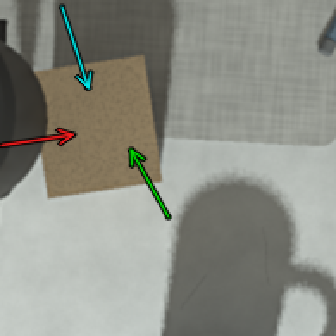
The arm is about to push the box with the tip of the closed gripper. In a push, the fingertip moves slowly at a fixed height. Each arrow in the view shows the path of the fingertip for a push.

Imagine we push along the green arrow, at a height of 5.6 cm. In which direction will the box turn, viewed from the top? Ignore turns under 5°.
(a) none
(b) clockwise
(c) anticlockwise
c
